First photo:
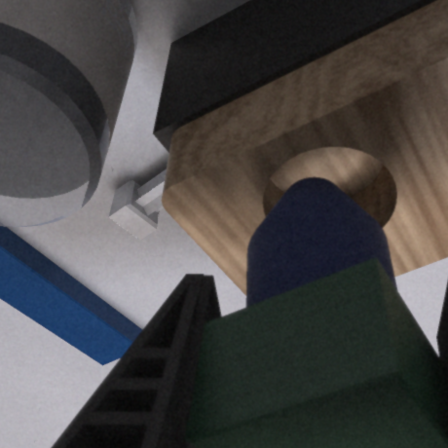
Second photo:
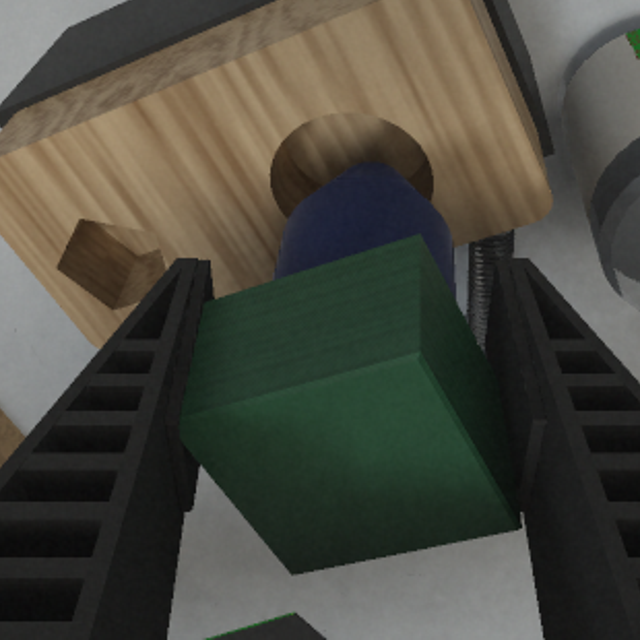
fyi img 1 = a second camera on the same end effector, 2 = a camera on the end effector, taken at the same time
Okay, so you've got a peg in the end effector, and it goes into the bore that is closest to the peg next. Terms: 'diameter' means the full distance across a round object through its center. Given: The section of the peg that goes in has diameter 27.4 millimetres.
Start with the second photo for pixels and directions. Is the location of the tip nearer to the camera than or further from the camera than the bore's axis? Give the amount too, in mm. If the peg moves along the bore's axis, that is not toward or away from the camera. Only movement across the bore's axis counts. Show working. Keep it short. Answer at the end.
The second photo: tip at (372, 190), bore at (351, 183)
The first photo: tip at (313, 199), bore at (330, 202)
Let g be the gap along the axis, d the offset away from the second photo's camera, and s the offset to the right in the second photo
s ≈ 3.8 mm
In the second photo it looks 0.8 mm out along the axis: 0.58 g + 0.82 d - 0.02 s = 0.8
In the first photo it looks -1.1 mm out along the axis: 0.66 g - 0.75 d - 0.12 s = -1.1
Solving: g = 0.1 mm, d = 1.0 mm
Final answer: Further, 1.0 mm
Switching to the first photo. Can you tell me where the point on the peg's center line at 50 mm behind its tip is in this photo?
(332, 407)
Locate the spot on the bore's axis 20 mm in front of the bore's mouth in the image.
(338, 271)
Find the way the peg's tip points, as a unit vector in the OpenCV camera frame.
[-0.08, -0.73, 0.68]
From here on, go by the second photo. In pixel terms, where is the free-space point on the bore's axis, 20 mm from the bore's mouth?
(342, 257)
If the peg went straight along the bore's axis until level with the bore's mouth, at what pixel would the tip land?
(372, 190)
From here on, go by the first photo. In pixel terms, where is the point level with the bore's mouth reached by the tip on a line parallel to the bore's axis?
(312, 199)
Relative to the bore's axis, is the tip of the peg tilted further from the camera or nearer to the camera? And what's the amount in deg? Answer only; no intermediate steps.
0 deg
